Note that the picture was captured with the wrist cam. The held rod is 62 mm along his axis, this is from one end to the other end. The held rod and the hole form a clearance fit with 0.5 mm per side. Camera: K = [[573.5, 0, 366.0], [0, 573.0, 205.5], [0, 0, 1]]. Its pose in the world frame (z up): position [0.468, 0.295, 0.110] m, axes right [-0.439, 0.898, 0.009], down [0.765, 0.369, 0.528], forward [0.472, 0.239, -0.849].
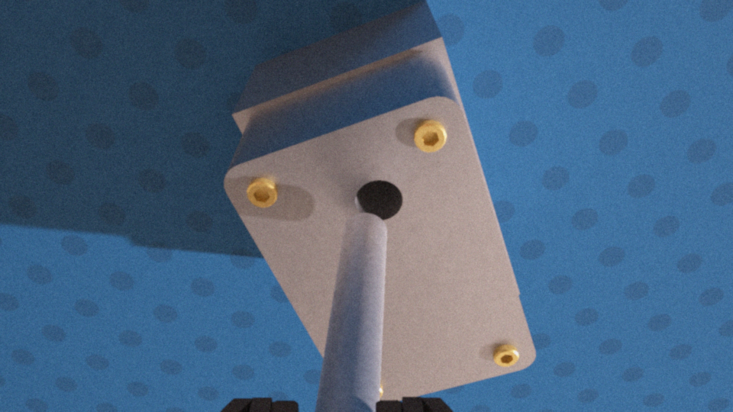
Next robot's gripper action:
Swing the held rod's rear end 4° to the right, pivoting on its tip. Move the held rod 2.3 mm to the right and 2.1 mm nearer to the camera. Then guide it straight in.
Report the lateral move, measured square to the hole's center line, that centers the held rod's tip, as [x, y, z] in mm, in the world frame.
[-2.9, 1.0, 0.0]
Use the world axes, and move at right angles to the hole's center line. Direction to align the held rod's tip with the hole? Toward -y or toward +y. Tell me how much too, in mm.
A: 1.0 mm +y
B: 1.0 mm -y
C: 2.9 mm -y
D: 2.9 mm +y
A
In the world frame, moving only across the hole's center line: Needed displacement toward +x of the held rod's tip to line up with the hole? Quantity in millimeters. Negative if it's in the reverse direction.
-2.9
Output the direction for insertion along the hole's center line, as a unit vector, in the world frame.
[0.00, 0.00, -1.00]
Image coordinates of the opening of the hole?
(379,200)
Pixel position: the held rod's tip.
(365,229)
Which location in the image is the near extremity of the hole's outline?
(378,180)
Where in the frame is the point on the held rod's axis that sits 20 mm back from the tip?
(356,321)
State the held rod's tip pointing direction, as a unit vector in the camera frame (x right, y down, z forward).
[0.06, -0.53, 0.85]
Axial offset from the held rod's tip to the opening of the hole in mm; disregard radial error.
4.8 mm
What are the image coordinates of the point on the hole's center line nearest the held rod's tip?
(379,217)
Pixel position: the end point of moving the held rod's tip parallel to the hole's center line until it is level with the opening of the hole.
(365,212)
